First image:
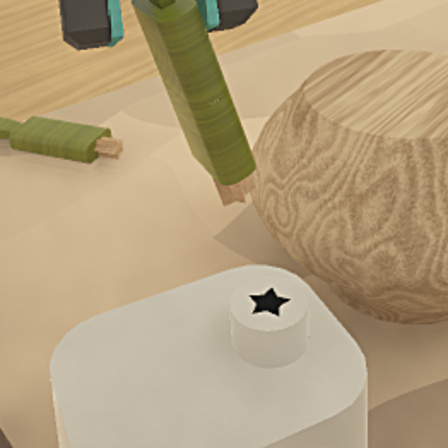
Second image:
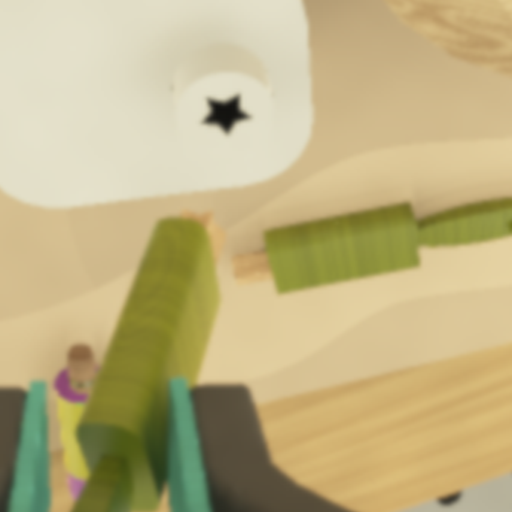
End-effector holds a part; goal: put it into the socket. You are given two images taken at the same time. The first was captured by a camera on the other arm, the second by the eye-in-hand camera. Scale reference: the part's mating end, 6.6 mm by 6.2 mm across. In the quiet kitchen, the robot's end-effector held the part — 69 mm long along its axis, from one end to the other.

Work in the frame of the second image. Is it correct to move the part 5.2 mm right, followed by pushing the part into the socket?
No. Swing the part's back end 16 degrees right, pivoting on its tip. Twist it 2 degrees clockwise, as seen from its back end. Then make that move, and guide it straight in.
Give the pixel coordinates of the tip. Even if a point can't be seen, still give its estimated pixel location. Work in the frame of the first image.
[237, 194]
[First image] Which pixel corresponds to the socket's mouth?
[268, 302]
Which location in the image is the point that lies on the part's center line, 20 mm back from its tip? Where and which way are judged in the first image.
[200, 101]
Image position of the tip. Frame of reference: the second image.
[201, 225]
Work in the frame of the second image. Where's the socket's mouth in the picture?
[225, 113]
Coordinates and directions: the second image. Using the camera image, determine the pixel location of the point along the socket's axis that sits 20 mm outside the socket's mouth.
[238, 200]
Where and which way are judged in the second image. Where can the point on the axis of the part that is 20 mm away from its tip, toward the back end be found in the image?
[163, 337]
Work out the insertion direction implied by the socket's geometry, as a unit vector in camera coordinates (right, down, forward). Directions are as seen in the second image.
[0.00, -0.76, 0.65]
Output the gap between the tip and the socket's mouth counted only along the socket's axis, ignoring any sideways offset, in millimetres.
24.2
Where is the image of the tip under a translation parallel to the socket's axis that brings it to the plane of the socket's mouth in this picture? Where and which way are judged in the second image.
[190, 117]
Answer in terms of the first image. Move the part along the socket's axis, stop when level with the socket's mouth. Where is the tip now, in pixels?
[243, 310]
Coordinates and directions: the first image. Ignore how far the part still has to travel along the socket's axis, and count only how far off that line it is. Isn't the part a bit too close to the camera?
Yes
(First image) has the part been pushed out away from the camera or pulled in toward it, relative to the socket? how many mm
pulled in toward the camera, 2.0 mm
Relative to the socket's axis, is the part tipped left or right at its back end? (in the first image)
left
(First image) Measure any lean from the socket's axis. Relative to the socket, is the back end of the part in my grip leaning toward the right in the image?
No
